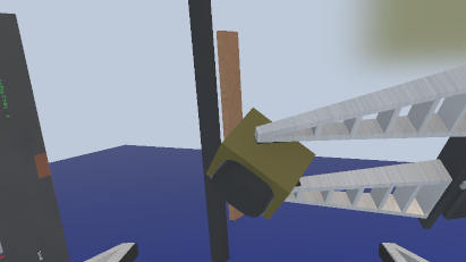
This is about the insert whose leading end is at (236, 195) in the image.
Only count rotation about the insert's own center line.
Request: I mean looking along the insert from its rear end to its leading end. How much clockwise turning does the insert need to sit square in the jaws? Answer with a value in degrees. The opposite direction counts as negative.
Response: 17
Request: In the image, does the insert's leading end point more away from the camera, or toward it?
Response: Toward
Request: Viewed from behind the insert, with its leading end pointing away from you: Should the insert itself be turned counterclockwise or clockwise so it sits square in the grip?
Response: Clockwise
